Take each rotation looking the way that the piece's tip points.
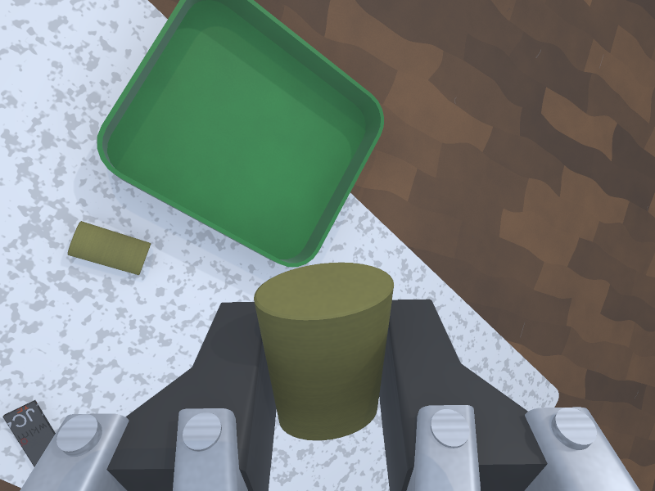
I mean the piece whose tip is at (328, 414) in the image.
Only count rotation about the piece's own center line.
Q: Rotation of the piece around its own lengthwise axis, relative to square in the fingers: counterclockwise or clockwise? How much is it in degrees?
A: 9 degrees counterclockwise
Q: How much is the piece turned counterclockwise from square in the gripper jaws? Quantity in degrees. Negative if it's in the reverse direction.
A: 9
